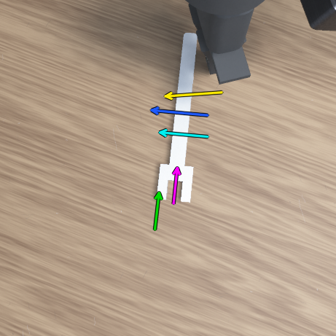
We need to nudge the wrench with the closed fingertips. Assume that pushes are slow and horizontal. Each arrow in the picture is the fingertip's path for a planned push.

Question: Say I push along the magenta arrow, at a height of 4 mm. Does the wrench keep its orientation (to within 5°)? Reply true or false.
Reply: true

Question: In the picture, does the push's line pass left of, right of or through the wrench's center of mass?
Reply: Through it

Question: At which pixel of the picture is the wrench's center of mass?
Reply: (181, 120)

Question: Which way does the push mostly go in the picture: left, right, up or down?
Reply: up

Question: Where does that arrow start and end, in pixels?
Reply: From (173, 203) to (177, 168)
